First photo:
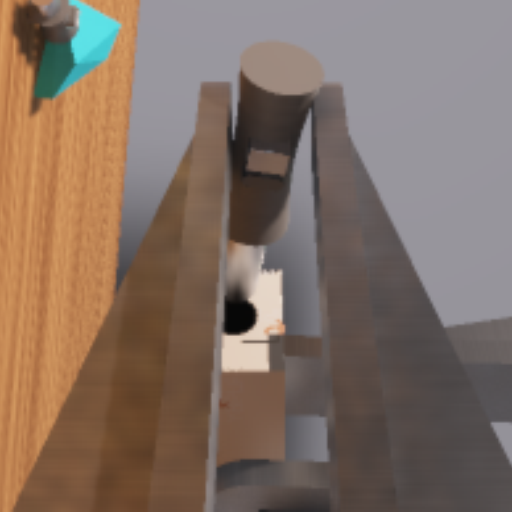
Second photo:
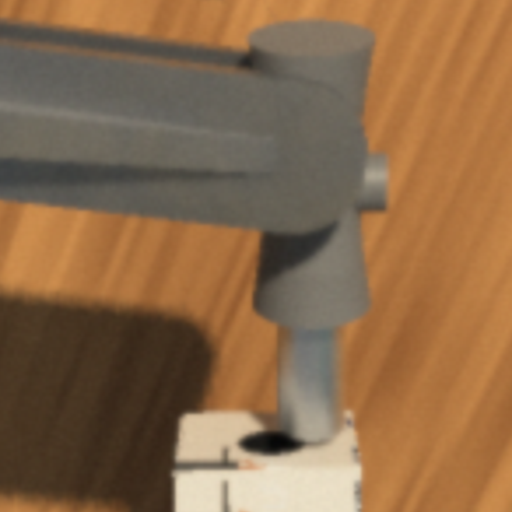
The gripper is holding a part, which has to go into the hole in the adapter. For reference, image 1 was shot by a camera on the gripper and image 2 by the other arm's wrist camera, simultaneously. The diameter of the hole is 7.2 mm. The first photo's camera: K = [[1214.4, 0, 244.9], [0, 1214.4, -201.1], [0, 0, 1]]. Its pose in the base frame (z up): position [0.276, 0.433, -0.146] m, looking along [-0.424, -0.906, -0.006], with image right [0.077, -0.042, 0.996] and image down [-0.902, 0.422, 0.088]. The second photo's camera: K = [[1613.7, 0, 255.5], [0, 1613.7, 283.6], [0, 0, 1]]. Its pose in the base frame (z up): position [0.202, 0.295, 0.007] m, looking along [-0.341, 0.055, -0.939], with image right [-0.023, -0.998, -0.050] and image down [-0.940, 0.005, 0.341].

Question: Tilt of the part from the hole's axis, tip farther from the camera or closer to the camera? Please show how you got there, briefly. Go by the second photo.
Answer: If it were straight, the part would be seen about 70° from end-on
It's seen about 60° from end-on
Its rear end leans 70 - 60 = 10° closer to the camera, so its tip points farther from the camera
Final answer: Farther
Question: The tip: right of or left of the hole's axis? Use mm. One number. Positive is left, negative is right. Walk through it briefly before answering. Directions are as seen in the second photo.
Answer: Tip at (311, 424), hole at (272, 442)
Gap along the axis ≈ 1.8 mm
Pushed straight in, it lands at (311, 441)
Its miss has a component of 39.2 px right
Scale that way ≈ 9.76 px/mm
Offset = 39.2 / 9.76 = 4.0 mm
Final answer: -4.0
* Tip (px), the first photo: (233, 285)
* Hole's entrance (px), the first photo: (233, 315)
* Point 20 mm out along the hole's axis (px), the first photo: (232, 213)
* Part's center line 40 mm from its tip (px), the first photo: (280, 72)
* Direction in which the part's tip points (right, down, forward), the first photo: [-0.17, 0.90, 0.41]
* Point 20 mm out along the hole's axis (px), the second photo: (269, 253)
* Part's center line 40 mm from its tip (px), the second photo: (311, 46)
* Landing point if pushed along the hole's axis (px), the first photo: (233, 294)
